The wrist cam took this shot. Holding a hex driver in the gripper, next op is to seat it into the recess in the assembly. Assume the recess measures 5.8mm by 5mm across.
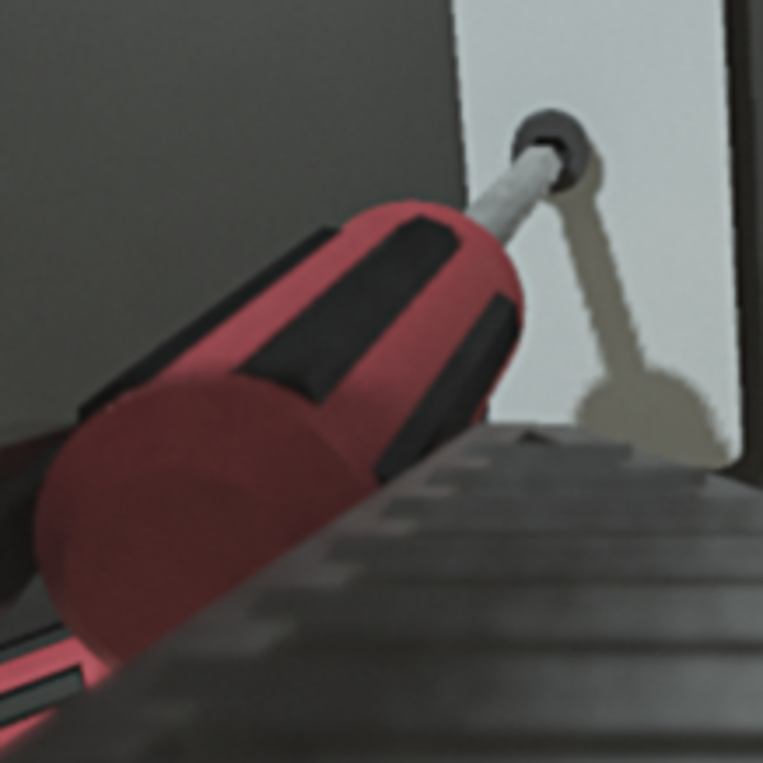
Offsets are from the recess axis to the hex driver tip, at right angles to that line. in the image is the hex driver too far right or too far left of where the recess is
too far left

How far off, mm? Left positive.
0.9 mm

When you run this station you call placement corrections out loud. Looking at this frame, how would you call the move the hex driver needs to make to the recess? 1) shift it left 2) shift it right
2

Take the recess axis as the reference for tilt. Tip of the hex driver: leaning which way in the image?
Right
